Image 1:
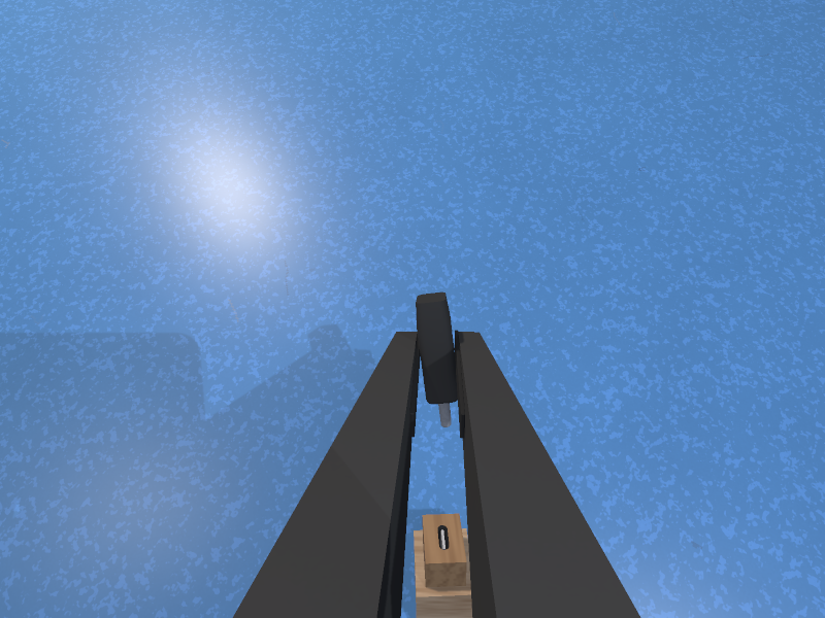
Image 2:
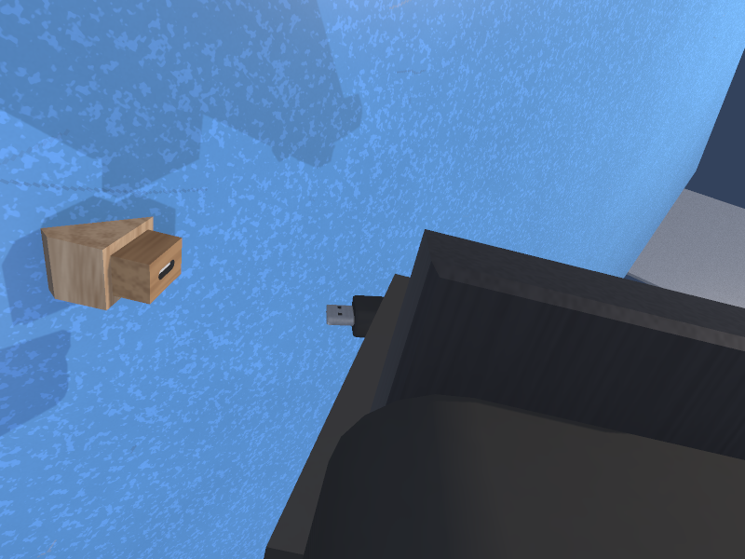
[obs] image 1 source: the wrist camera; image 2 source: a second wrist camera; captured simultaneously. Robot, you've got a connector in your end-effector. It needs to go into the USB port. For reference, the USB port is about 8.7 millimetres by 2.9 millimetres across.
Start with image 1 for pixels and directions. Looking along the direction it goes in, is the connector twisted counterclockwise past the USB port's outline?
No.
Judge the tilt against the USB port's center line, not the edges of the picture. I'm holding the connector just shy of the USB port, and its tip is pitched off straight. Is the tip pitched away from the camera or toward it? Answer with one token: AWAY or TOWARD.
TOWARD
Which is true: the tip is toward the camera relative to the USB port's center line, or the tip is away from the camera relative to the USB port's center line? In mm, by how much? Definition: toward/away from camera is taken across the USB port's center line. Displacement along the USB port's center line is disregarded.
toward, 3.2 mm
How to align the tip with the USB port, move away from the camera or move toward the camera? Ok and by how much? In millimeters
away, 3.2 mm
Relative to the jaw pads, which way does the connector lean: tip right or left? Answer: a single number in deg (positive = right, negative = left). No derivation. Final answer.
7
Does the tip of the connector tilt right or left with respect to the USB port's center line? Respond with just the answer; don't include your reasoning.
right
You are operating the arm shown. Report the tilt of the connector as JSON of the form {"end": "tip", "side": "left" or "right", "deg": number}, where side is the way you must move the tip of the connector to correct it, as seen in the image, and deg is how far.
{"end": "tip", "side": "left", "deg": 7}
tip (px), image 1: (446, 420)
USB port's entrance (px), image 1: (443, 537)
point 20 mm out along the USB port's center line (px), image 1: (443, 484)
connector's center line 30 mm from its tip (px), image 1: (431, 304)
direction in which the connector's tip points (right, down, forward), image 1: [0.13, 0.96, 0.23]
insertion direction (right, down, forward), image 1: [0.02, 0.92, 0.39]
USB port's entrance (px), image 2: (166, 269)
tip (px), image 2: (326, 314)
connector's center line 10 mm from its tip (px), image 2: (364, 316)
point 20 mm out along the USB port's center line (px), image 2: (241, 287)
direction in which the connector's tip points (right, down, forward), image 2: [-0.99, -0.06, -0.15]
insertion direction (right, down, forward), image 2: [-0.97, -0.23, -0.05]
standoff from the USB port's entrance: 43.7 mm
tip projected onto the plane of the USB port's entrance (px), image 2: (160, 275)
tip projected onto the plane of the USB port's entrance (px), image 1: (444, 546)
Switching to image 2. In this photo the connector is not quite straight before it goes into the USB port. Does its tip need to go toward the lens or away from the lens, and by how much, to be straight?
Away from the lens, 5°
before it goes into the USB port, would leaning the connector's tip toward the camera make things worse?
yes
